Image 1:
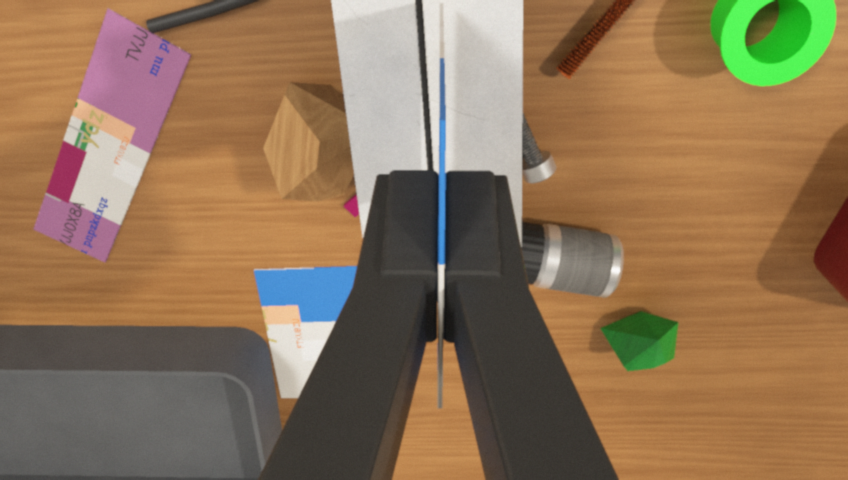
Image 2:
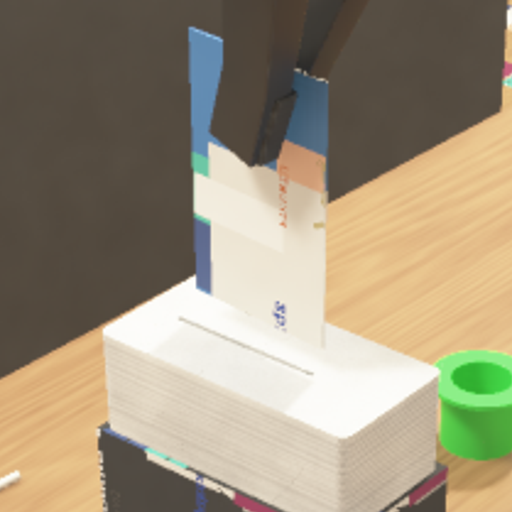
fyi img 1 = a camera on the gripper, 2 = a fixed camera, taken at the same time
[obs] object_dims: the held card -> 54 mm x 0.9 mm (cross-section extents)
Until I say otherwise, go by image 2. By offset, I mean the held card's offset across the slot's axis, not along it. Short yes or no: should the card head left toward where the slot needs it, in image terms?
Yes

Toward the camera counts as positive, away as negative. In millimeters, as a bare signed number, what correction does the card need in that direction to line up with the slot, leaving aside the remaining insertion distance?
1.8

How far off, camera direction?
1.8 mm too far from the camera.

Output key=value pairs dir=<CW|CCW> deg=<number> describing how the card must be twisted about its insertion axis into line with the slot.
dir=CCW deg=4
